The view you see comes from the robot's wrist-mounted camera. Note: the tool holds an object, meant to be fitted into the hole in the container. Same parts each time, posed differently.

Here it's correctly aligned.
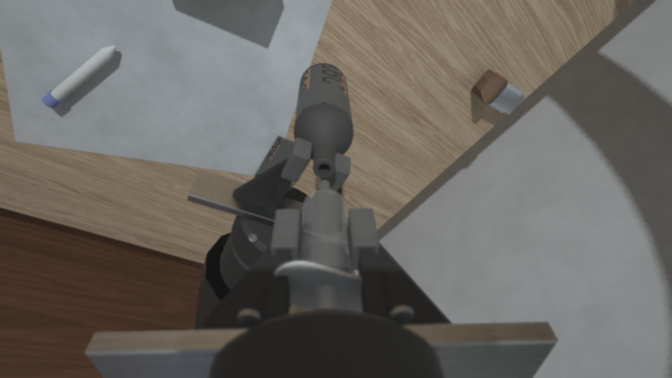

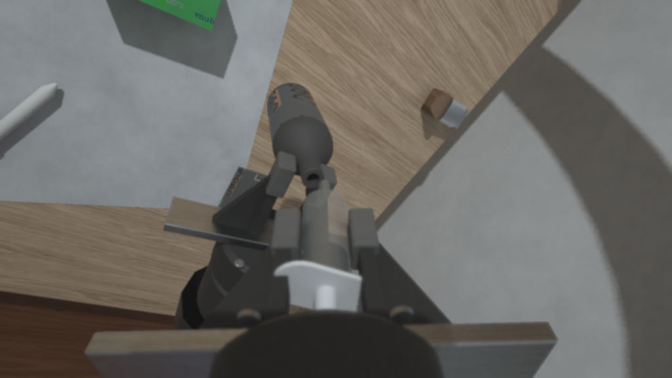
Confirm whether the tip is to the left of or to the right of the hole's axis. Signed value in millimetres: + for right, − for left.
4.1
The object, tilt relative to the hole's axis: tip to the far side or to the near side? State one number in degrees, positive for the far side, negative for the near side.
-3
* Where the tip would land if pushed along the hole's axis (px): [321, 176]
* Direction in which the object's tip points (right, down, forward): [-0.03, -0.60, 0.80]

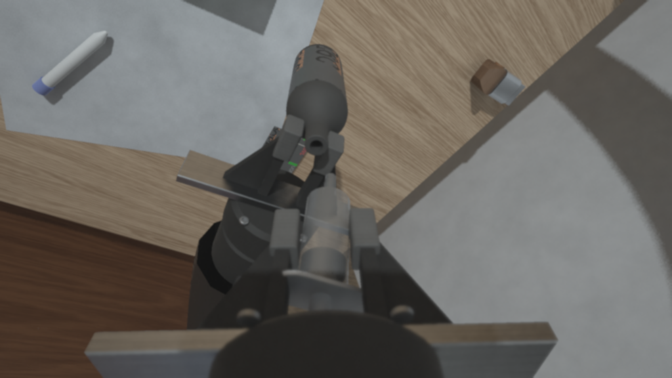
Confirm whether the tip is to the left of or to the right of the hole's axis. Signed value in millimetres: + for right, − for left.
6.4
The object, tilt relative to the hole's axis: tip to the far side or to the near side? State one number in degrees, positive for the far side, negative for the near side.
-8
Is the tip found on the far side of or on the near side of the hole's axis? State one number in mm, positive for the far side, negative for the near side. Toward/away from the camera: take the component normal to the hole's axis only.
8.3
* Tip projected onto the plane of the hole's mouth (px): [330, 161]
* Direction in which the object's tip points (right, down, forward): [0.05, -0.70, 0.72]

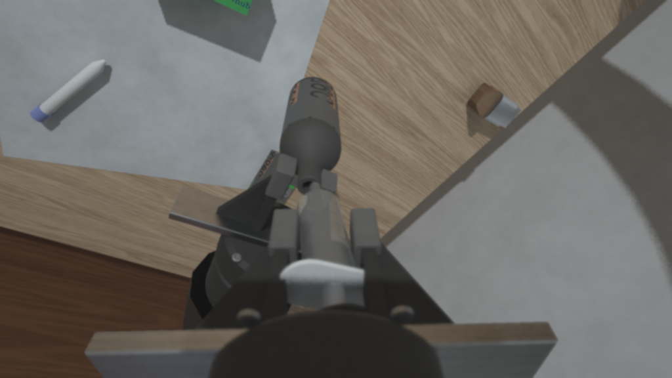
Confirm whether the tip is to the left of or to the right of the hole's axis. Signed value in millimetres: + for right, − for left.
2.8
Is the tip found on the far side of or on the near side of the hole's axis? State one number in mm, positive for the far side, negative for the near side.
-1.7
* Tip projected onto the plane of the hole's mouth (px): [314, 183]
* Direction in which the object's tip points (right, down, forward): [-0.15, -0.57, 0.81]

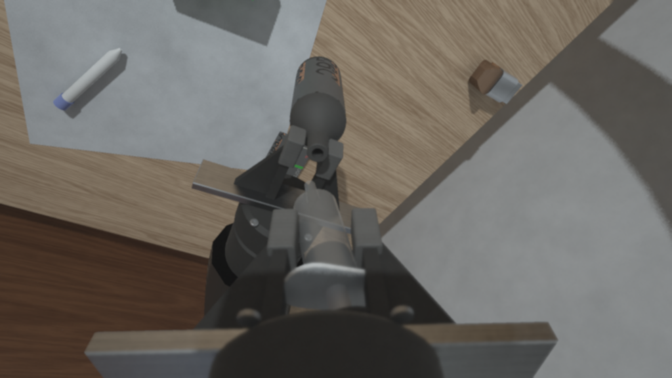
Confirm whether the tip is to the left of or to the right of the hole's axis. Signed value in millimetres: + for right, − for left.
-3.4
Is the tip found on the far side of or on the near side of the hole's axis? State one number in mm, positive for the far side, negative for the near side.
0.2
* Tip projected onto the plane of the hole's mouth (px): [310, 153]
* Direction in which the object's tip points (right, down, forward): [-0.20, -0.59, 0.78]

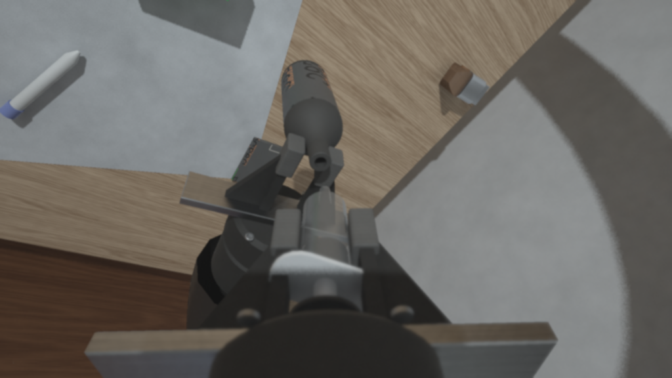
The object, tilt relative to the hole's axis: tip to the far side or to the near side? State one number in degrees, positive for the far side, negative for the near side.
7
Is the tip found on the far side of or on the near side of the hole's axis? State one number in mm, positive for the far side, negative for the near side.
4.1
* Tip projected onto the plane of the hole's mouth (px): [320, 169]
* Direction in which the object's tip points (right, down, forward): [-0.03, -0.51, 0.86]

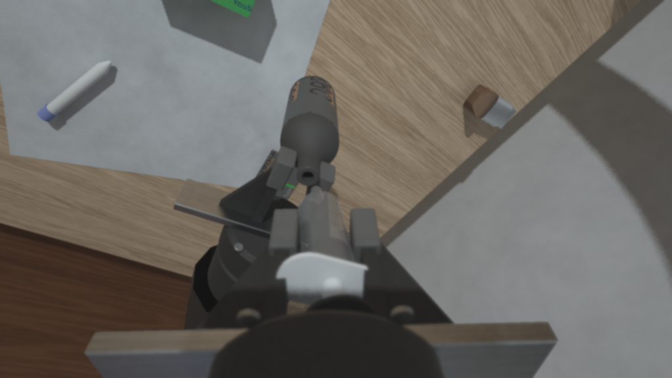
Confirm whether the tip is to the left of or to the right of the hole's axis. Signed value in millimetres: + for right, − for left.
4.1
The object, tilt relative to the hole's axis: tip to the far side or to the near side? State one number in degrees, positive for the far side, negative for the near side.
4
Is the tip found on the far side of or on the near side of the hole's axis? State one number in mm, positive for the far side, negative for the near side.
-0.4
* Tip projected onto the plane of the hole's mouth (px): [316, 176]
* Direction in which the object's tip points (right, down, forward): [-0.13, -0.51, 0.85]

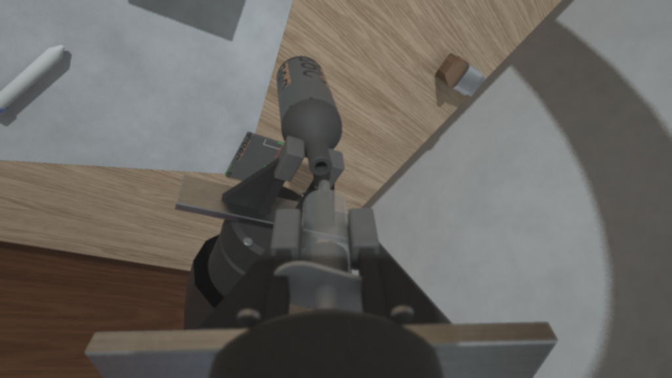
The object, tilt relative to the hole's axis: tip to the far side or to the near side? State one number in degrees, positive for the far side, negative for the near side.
3
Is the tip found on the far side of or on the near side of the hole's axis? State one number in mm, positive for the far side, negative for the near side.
1.8
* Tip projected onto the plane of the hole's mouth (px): [321, 170]
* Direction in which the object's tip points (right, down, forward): [-0.03, -0.60, 0.80]
